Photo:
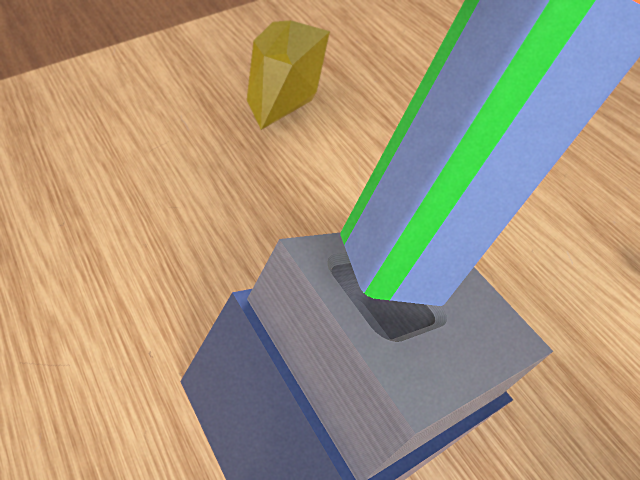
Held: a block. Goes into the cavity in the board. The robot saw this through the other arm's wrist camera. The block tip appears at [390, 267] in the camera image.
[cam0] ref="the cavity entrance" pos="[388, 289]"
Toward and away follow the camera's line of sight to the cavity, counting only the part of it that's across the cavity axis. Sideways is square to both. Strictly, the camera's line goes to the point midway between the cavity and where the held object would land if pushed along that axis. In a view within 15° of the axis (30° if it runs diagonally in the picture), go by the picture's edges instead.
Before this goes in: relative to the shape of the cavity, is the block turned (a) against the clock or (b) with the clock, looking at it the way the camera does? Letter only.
b

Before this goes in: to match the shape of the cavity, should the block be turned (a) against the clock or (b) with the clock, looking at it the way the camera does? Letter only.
a

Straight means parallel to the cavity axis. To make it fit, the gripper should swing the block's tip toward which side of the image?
Left

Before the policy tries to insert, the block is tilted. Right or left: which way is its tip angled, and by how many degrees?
Right, 3 degrees

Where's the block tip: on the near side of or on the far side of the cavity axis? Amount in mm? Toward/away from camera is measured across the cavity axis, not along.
Near side, 6.7 mm

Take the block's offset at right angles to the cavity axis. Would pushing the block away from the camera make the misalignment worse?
No

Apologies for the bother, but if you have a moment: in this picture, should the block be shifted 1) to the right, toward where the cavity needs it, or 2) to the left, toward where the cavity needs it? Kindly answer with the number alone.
1

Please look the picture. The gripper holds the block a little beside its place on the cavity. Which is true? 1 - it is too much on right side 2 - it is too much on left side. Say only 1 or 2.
2
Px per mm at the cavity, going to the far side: 2.4
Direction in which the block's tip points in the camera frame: [-0.37, 0.73, 0.57]

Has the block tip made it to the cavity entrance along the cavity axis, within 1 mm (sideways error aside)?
No
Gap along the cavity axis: 9.5 mm
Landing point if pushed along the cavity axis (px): [369, 296]
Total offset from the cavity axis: 7.2 mm
